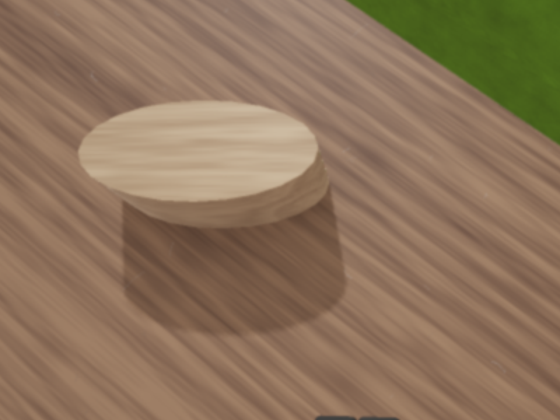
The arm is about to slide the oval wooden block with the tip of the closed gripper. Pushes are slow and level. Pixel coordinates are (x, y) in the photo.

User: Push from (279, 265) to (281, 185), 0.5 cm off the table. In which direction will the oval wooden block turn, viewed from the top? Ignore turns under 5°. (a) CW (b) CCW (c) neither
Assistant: b
